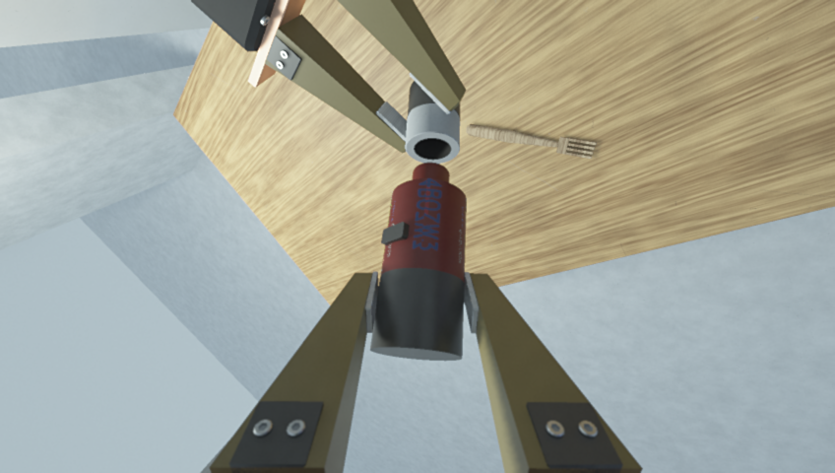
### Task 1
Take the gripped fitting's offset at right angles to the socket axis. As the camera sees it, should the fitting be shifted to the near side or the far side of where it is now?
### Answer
the near side
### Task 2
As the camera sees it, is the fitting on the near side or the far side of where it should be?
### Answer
the far side
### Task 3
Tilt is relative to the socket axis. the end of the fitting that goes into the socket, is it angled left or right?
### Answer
right
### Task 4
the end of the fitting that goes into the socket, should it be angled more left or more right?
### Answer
left
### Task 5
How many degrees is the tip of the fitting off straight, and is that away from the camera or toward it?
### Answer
5°, away from the camera
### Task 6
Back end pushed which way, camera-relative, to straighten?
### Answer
Away from the camera.
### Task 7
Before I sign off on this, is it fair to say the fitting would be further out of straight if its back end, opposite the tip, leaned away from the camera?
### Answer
No
